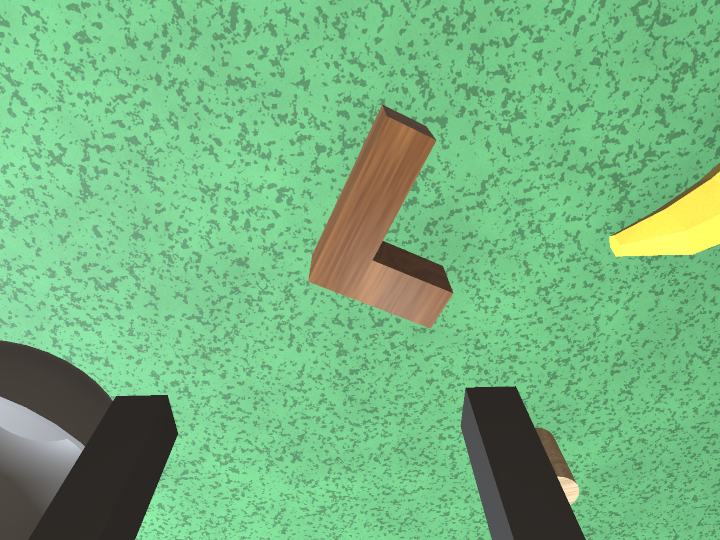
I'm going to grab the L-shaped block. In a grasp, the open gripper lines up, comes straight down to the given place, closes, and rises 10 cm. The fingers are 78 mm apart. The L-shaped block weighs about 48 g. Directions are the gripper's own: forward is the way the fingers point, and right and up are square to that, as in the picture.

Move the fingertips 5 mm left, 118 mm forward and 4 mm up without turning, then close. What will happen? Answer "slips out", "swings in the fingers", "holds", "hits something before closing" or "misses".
holds
